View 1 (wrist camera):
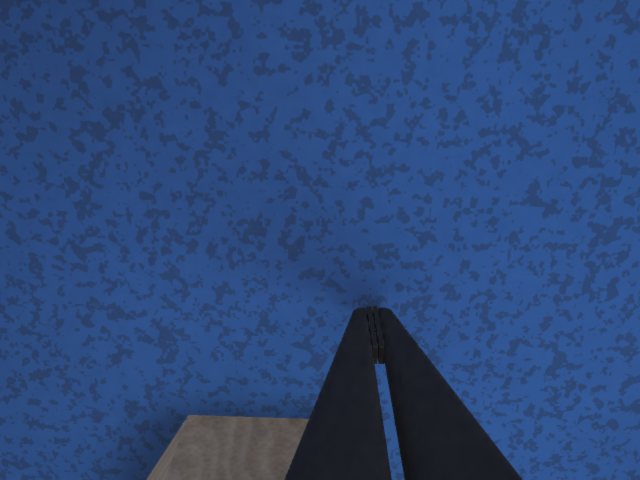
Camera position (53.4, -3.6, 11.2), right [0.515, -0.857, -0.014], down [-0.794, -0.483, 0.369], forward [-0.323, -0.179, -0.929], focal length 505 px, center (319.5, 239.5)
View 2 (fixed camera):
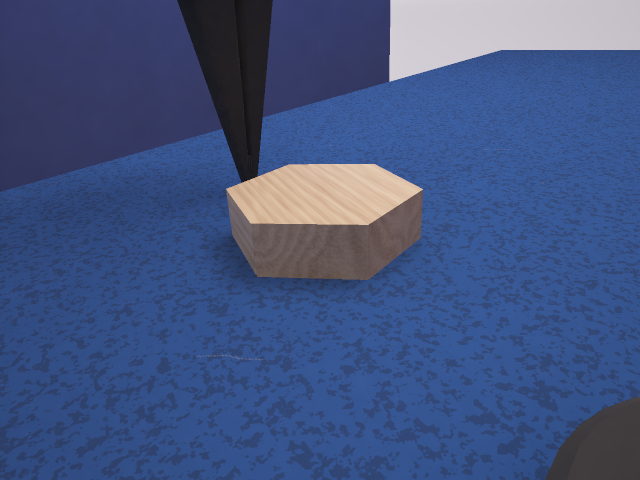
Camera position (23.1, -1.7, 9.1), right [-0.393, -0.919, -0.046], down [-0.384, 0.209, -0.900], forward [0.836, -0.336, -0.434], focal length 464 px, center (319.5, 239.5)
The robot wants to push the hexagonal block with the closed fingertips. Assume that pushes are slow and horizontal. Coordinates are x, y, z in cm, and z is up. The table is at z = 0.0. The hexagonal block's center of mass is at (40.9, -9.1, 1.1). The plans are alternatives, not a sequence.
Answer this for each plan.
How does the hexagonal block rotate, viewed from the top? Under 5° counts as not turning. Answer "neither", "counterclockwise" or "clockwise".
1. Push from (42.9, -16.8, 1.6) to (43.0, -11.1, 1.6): counterclockwise
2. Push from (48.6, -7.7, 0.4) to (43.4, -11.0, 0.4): clockwise
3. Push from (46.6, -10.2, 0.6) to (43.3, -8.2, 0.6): counterclockwise
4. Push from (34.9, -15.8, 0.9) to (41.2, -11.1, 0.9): counterclockwise
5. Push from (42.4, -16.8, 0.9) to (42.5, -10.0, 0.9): counterclockwise
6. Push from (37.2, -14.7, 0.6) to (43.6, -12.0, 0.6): counterclockwise
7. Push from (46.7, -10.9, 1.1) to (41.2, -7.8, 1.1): counterclockwise
